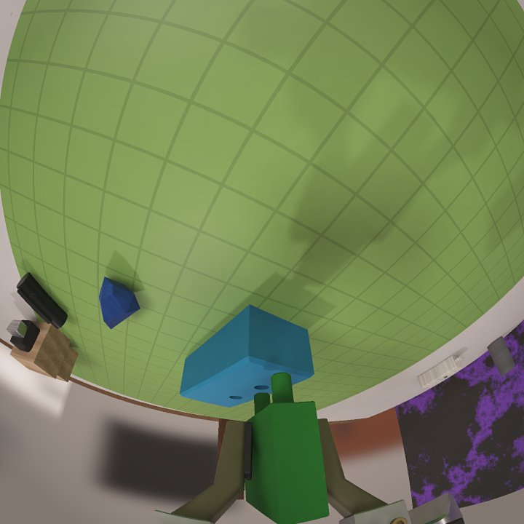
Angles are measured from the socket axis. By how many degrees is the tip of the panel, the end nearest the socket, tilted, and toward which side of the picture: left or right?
2.1° to the left
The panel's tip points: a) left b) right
a
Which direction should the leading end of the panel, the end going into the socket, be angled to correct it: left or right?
right
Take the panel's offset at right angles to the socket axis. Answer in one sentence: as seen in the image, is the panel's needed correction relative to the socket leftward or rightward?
Its needed correction is leftward.
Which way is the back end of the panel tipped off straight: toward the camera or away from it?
The back end is tipped away from the camera.
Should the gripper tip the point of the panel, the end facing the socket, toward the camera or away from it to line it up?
Away from it
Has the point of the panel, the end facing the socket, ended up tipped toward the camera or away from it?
Toward the camera
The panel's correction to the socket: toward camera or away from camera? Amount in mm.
Away from camera, 46.5 mm.
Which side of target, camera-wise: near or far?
Near.
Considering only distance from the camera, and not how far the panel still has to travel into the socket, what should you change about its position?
Move it farther from the camera
